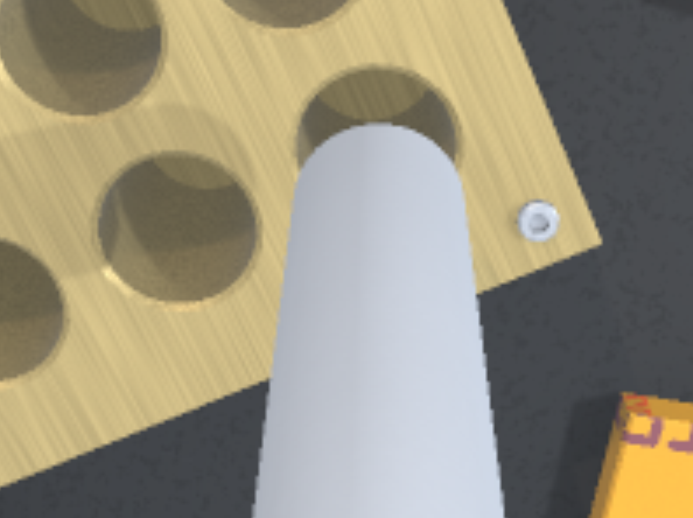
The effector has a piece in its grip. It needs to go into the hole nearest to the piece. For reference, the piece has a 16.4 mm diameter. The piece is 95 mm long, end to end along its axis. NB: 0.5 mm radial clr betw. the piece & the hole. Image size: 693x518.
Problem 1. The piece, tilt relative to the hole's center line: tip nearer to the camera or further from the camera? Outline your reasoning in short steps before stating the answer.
If it were straight, the piece would be seen about 20° from end-on
It's seen about 23° from end-on
Its tail end leans 23 - 20 = 3° further from the camera, so its tip points nearer to the camera
Final answer: Nearer

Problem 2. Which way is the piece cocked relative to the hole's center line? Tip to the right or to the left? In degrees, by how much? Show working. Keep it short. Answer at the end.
Tip at [378, 204]
50 mm back along its center line: [378, 494]
If it were straight, that would be at [393, 455]
The difference has a component of 17.4 px to the left
At about 14.98 px/mm, that's 17.4 / 14.98 = 1.2 mm
Its tail end leans asin(1.2 / 50) = 1° that way, so its tip points to the right
Final answer: 1° right

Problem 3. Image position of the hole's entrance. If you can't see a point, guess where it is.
[376, 149]

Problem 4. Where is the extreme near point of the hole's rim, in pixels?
[371, 70]

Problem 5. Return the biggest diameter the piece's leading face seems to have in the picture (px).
170

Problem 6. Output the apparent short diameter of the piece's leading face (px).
156

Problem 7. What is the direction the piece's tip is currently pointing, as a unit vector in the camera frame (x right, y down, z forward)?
[0.00, -0.39, 0.92]

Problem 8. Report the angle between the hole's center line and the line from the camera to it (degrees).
18

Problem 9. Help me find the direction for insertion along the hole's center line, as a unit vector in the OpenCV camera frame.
[-0.02, -0.34, 0.94]

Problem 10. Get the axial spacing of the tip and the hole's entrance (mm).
18.9

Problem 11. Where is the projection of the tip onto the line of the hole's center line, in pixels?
[379, 208]

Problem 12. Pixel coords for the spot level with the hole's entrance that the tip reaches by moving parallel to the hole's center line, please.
[375, 145]

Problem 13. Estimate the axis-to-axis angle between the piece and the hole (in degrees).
4
